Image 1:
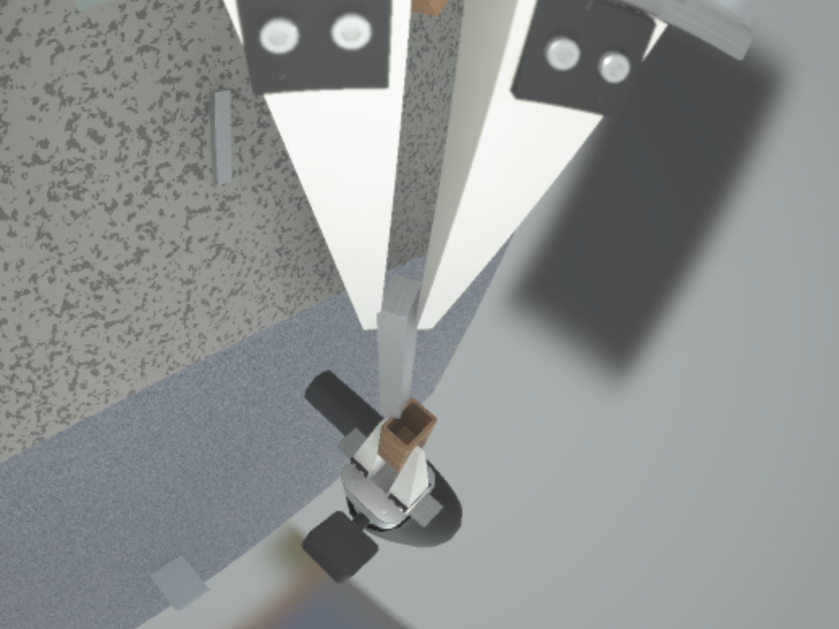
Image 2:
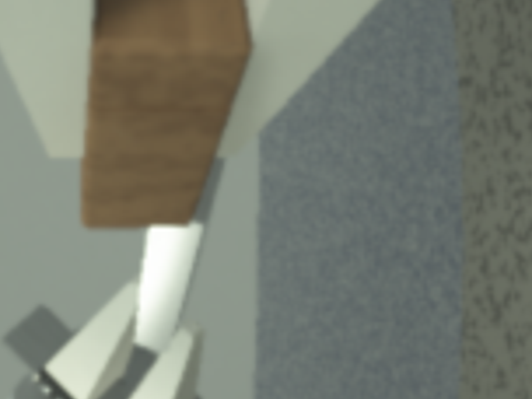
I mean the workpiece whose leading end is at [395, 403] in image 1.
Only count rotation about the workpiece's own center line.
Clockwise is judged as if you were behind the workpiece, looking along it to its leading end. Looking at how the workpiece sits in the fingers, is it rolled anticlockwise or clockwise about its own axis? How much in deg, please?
24° clockwise
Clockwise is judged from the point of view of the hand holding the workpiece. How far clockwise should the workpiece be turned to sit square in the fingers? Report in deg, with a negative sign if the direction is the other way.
-24
